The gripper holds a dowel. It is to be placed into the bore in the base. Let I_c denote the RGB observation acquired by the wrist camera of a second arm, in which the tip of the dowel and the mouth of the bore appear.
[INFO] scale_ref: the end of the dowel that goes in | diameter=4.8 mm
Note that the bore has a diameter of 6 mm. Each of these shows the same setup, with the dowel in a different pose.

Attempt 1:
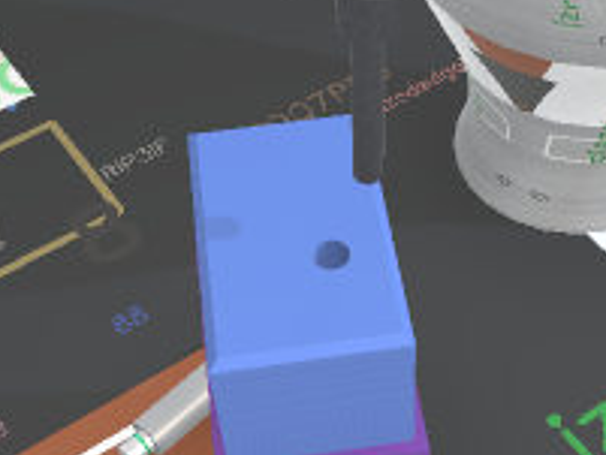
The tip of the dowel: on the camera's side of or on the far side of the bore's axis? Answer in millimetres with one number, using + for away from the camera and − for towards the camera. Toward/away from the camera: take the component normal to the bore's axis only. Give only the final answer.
+7
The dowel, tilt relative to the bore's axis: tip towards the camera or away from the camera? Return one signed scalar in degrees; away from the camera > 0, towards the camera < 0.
+2
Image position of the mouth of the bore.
x=331, y=254
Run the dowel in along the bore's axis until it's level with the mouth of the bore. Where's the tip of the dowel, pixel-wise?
x=369, y=221
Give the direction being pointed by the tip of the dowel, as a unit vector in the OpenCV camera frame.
[0.01, 0.61, 0.79]

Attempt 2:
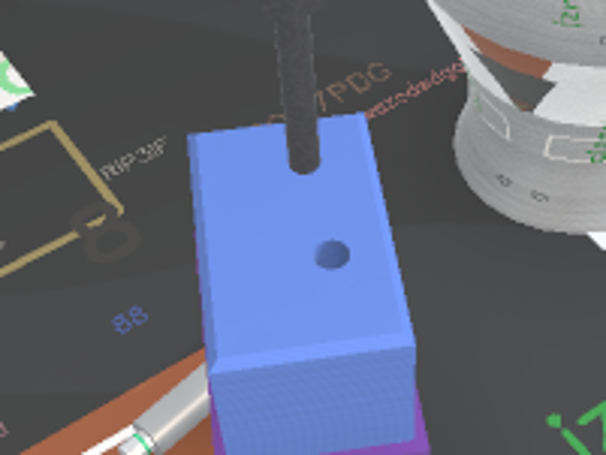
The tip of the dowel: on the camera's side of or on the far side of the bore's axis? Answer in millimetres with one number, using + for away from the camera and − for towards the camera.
+2
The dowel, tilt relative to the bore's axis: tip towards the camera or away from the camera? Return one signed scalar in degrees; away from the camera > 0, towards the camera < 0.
0
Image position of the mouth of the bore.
x=331, y=254
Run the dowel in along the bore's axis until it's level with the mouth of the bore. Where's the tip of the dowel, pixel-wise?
x=311, y=244
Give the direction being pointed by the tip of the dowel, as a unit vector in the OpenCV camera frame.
[0.02, 0.63, 0.78]

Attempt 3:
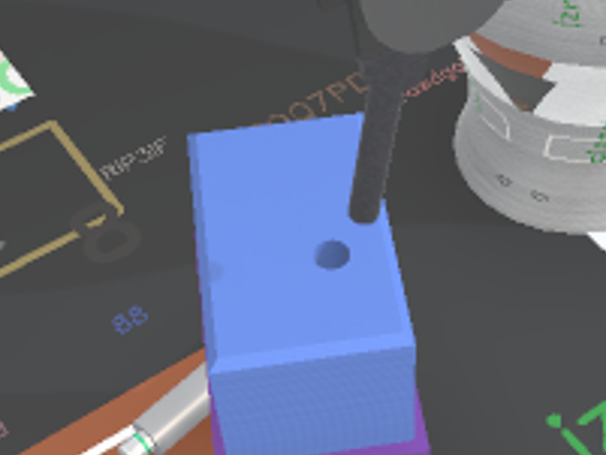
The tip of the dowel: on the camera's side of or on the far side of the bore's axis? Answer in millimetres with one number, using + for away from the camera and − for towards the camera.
-2
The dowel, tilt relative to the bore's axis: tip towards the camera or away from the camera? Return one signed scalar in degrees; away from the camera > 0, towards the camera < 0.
+3
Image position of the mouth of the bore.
x=331, y=254
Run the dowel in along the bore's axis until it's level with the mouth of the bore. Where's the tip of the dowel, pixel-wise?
x=365, y=264
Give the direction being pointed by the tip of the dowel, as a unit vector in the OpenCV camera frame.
[-0.11, 0.58, 0.80]

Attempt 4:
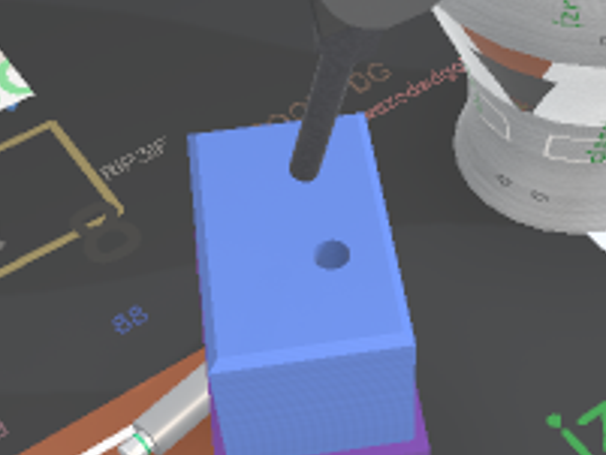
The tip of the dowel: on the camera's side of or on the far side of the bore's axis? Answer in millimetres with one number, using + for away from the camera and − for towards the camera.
+8
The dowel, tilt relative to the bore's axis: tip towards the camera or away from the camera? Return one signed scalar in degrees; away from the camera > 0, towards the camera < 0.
+8
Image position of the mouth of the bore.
x=331, y=254
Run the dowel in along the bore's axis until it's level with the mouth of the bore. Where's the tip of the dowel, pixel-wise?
x=308, y=220
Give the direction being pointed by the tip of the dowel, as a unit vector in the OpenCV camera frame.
[-0.22, 0.51, 0.83]

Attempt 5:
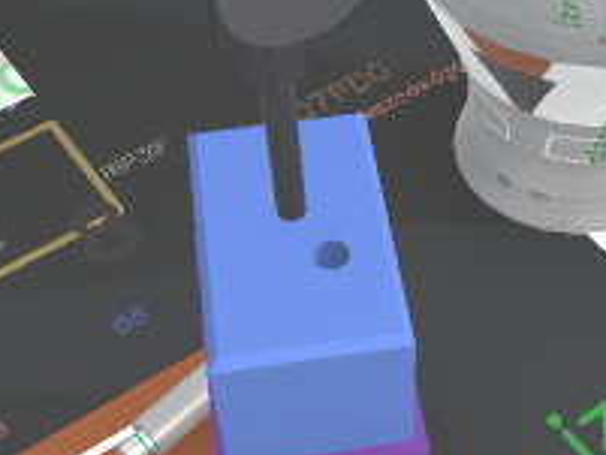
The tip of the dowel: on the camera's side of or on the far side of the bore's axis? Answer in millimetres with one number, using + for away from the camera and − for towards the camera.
+2
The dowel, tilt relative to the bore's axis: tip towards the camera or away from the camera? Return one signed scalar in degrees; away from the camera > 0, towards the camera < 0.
+2
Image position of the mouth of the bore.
x=331, y=254
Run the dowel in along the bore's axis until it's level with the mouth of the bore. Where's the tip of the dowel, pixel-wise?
x=295, y=246
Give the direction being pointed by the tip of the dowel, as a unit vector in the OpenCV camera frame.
[0.02, 0.60, 0.80]

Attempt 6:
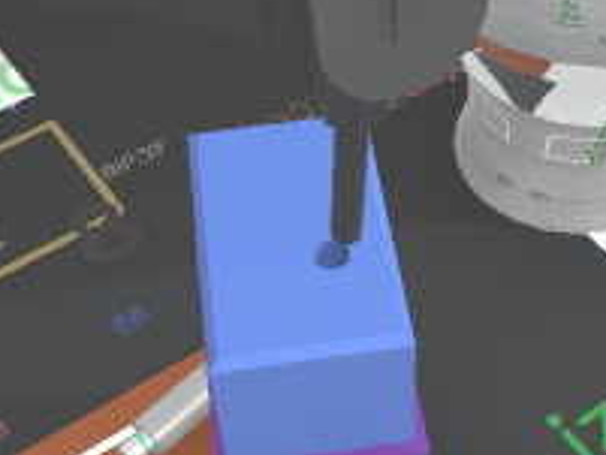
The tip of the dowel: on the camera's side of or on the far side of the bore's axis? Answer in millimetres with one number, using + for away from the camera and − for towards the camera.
-6
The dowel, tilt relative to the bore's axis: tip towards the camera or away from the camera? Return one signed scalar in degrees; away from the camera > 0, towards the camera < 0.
+9
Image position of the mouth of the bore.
x=331, y=254
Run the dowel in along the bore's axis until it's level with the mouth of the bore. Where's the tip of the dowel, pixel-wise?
x=348, y=284
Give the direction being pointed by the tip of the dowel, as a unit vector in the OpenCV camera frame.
[-0.05, 0.50, 0.86]

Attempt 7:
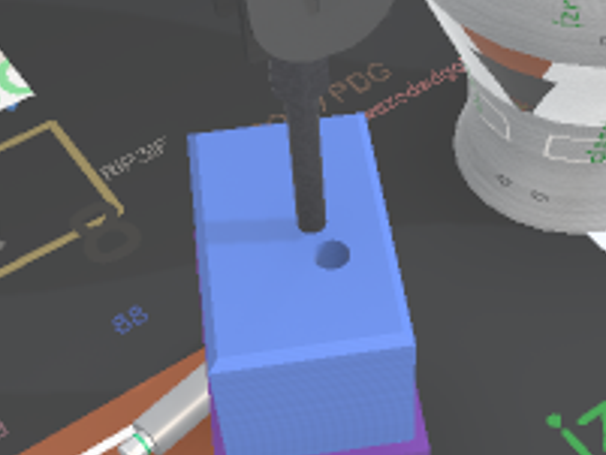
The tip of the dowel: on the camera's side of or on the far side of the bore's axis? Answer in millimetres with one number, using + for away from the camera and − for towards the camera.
+6
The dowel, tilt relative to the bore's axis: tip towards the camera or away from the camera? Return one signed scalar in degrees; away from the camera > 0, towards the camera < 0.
0
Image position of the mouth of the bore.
x=331, y=254
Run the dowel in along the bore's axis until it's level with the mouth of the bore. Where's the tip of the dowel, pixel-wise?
x=312, y=228
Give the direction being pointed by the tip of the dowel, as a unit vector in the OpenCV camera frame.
[0.02, 0.63, 0.78]

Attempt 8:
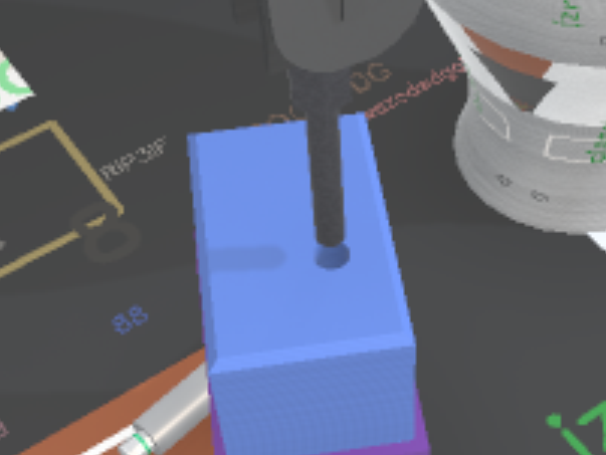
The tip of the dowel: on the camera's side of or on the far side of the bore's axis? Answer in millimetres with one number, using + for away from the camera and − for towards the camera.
0
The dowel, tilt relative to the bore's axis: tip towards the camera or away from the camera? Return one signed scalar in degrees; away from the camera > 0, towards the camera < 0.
0
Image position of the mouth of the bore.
x=331, y=254
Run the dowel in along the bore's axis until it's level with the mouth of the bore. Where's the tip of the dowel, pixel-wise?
x=331, y=254
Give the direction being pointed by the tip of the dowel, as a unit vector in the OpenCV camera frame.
[0.02, 0.63, 0.78]
